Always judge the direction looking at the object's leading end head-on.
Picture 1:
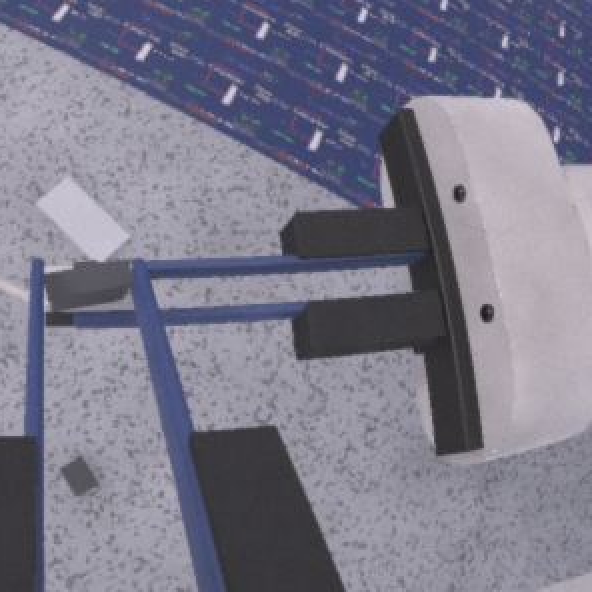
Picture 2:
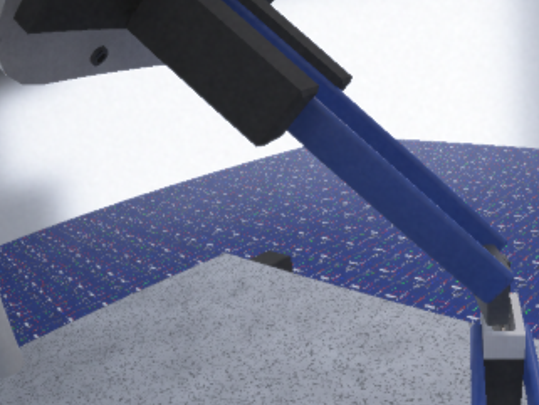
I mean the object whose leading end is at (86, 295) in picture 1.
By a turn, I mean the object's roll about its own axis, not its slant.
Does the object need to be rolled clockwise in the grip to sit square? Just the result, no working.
No
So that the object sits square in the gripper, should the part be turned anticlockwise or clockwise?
Anticlockwise
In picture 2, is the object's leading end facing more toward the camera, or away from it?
Away
